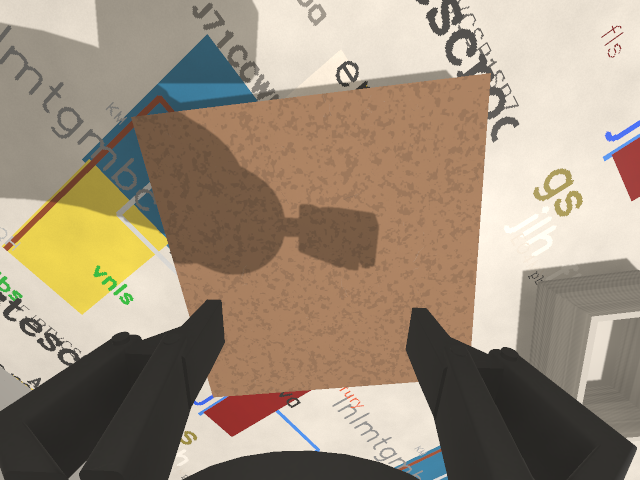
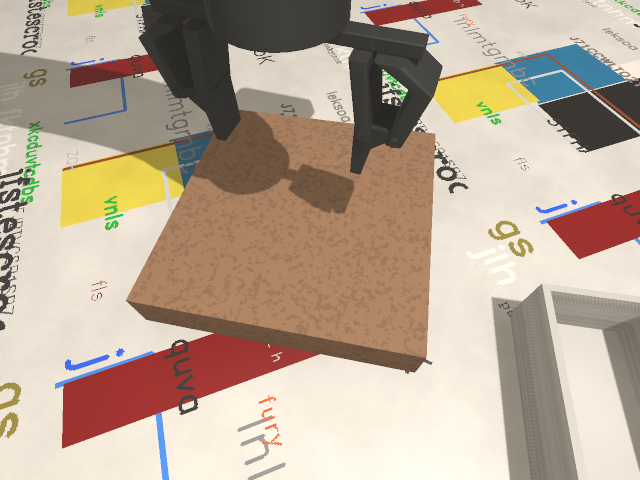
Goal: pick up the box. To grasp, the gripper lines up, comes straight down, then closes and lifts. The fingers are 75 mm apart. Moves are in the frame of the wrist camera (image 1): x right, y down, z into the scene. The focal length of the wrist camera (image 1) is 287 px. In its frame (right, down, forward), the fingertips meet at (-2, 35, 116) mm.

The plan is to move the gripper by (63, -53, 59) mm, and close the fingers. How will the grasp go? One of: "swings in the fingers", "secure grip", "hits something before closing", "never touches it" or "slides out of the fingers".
hits something before closing

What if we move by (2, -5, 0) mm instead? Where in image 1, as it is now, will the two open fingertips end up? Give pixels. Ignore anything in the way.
(229, 309) and (414, 316)

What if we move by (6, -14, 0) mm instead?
(237, 286) and (422, 294)
